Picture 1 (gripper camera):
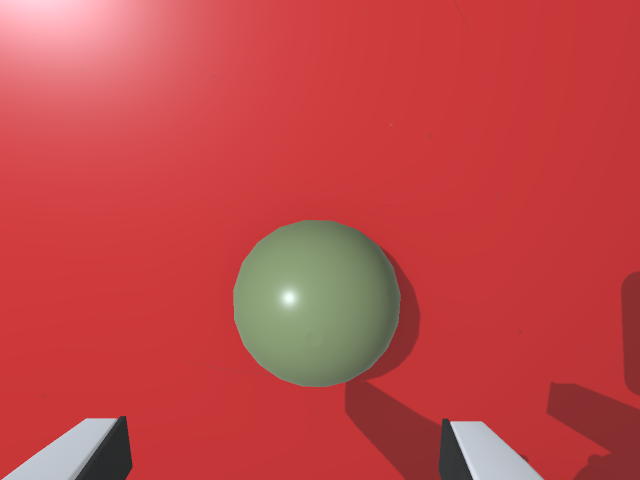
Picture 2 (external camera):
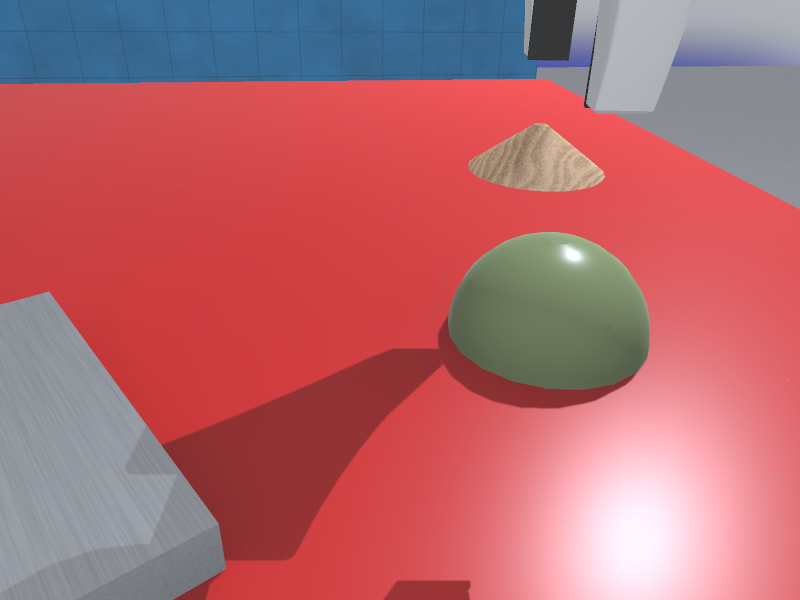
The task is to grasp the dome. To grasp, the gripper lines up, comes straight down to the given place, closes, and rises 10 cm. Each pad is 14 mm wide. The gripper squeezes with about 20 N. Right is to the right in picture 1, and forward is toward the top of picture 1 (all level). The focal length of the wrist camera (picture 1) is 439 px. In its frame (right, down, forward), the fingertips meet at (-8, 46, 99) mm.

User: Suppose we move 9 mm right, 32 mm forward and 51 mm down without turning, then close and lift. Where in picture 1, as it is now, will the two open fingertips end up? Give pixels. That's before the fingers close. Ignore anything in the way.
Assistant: (215, 244) and (435, 245)

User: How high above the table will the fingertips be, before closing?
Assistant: 30 mm

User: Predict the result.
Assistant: The fingers miss it, and close on air.

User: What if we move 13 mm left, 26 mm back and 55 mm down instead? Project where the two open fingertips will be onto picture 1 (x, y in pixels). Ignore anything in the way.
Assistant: (169, 395) and (362, 396)

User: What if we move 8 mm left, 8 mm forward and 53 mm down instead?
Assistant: (171, 311) and (378, 312)

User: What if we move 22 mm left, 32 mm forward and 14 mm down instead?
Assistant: (52, 286) and (342, 286)

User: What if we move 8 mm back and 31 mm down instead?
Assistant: (177, 392) and (412, 394)
